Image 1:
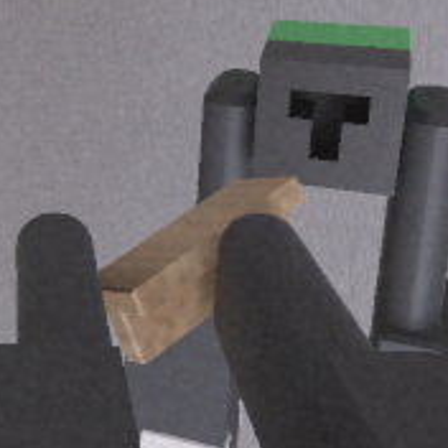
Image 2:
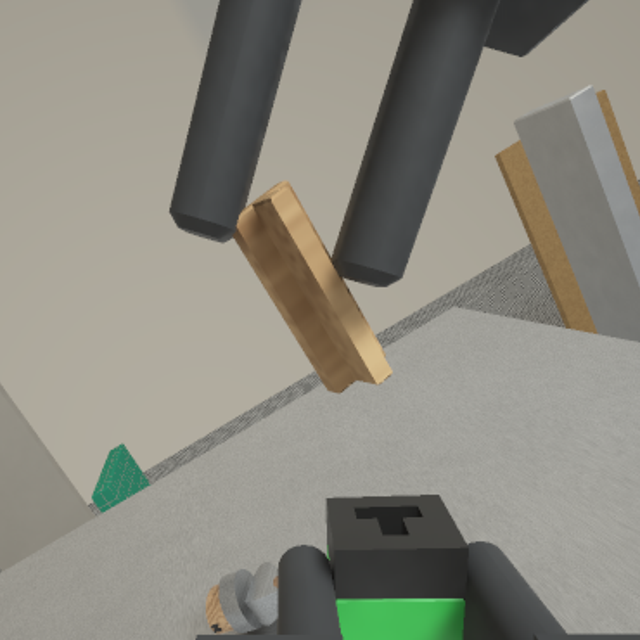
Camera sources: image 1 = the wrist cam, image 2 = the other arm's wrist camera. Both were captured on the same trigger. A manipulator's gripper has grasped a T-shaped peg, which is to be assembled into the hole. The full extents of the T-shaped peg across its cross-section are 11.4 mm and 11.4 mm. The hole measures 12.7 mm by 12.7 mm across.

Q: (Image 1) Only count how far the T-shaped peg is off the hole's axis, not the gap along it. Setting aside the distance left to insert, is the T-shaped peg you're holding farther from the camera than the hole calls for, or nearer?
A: Farther
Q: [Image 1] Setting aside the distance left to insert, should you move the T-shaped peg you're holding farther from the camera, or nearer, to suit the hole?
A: Nearer
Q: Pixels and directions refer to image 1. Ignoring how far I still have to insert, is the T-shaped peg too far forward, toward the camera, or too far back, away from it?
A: It's too far back.
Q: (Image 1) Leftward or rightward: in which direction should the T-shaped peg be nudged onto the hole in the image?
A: Rightward
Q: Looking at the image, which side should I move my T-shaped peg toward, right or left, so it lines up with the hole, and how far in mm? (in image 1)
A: Right, 5 mm
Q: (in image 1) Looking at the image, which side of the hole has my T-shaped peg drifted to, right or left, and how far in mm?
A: Left, 5 mm
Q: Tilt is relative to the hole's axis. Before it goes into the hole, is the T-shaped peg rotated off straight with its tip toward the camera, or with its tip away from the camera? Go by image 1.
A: It's rotated with its tip toward the camera.
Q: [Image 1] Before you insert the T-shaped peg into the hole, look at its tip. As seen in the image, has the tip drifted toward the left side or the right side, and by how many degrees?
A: The right side, 28 degrees
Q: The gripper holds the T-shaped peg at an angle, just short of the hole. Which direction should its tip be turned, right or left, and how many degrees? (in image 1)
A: Left, 28 degrees
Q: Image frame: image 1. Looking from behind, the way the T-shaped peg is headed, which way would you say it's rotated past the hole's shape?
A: Counterclockwise.
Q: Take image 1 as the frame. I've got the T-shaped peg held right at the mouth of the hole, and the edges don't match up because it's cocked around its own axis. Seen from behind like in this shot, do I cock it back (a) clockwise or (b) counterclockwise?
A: a
